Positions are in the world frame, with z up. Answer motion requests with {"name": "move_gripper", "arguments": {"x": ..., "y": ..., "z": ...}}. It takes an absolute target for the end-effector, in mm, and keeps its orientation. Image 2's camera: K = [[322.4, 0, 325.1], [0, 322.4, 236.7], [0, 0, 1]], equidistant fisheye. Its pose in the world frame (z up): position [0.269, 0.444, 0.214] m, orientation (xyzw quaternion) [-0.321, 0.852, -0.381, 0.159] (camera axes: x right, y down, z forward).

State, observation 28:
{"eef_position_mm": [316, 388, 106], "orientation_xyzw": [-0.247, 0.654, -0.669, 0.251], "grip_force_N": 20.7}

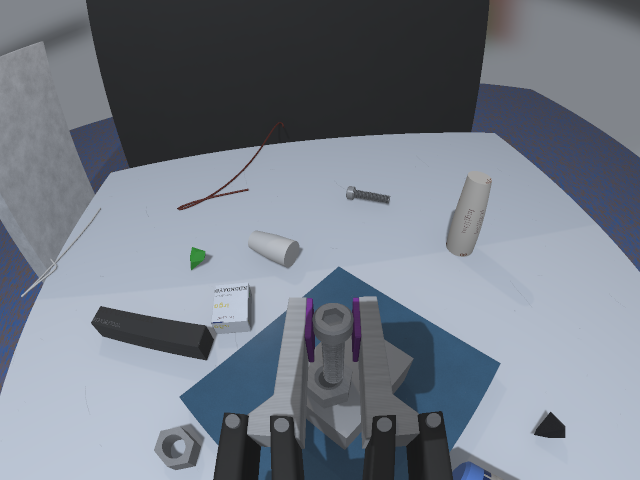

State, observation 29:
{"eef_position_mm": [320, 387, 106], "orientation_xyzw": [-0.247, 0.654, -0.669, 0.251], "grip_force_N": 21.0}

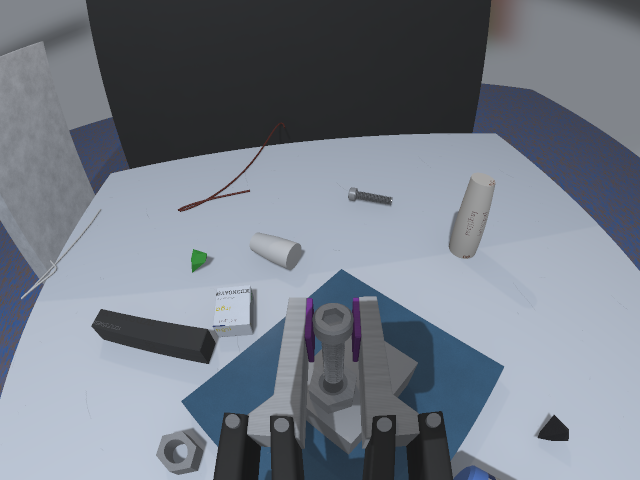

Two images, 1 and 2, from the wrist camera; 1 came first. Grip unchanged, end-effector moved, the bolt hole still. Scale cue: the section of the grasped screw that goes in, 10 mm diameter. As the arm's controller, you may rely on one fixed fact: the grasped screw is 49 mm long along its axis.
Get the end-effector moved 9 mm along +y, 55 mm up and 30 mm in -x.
{"name": "move_gripper", "arguments": {"x": 290, "y": 396, "z": 161}}

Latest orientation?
[-0.247, 0.654, -0.669, 0.251]

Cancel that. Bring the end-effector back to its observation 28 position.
{"name": "move_gripper", "arguments": {"x": 316, "y": 388, "z": 106}}
